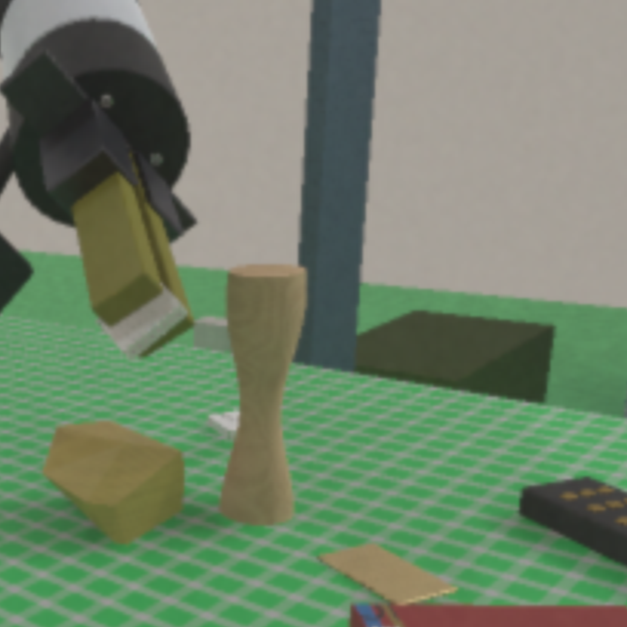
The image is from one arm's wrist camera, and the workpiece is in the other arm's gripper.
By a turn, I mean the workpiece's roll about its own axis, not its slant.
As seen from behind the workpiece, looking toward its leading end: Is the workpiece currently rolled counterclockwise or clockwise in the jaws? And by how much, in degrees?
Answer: 3° counterclockwise
